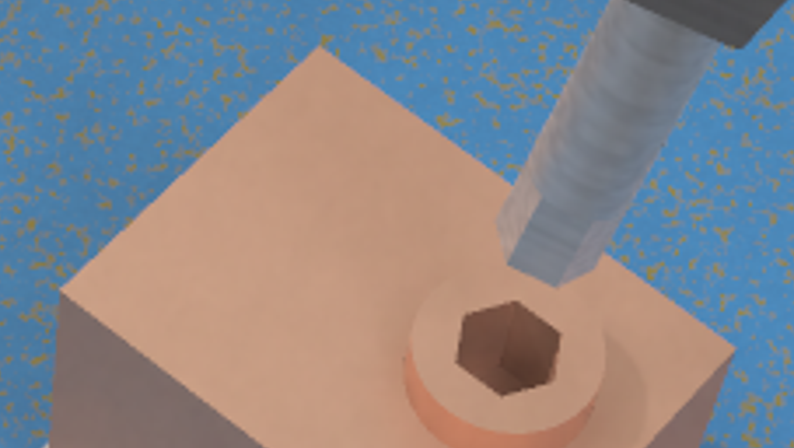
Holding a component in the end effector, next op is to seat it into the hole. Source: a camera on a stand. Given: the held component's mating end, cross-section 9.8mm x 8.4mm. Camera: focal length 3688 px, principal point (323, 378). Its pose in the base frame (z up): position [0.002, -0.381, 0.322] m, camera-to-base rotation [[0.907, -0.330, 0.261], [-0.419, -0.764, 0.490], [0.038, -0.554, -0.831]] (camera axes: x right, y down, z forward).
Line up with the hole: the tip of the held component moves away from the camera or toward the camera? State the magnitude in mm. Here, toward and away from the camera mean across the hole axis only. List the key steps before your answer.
Tip at (542, 249), hole at (508, 348)
Gap along the axis ≈ 16.3 mm
Pushed straight in, it lands at (516, 345)
Its miss has a component of 4.9 px away from the camera
Scale that way ≈ 9.19 px/mm
Offset = 4.9 / 9.19 = 0.5 mm
So: Toward, 0.5 mm

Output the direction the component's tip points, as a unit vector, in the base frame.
[-0.26, 0.04, -0.96]

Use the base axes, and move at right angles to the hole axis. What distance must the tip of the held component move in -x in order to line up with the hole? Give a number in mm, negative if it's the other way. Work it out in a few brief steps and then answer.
Move right ≈ -0.6 mm, along [0.78, -0.63, -0.07]
Move away from the camera ≈ -0.5 mm, along [0.63, 0.78, 0.03]
x: -0.6 × 0.78 + -0.5 × 0.63 = -0.8 mm
So: 0.8

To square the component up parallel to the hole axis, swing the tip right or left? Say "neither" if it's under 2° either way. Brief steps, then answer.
Tip at (542, 249)
30 mm back along its center line: (665, 21)
If it were straight, that would be at (597, 48)
The difference has a component of 59.0 px right
At about 12.28 px/mm, that's 59.0 / 12.28 = 4.8 mm
Its back end leans asin(4.8 / 30) = 9° that way, so its tip points left
So: Right

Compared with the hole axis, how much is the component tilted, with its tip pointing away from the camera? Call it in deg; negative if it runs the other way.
-10

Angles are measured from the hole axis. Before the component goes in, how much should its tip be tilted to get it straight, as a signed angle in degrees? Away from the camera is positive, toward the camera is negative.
+10°

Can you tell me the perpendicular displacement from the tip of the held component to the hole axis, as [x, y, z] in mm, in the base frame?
[-0.8, -0.1, 0.0]

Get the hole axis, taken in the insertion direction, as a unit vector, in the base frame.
[-0.03, 0.07, -1.00]

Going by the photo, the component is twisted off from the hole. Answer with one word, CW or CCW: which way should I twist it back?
CW
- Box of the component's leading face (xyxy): [500, 213, 584, 284]
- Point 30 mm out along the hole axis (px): (558, 164)
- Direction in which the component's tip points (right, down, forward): [-0.29, 0.59, 0.75]
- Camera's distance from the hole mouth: 33.9 cm
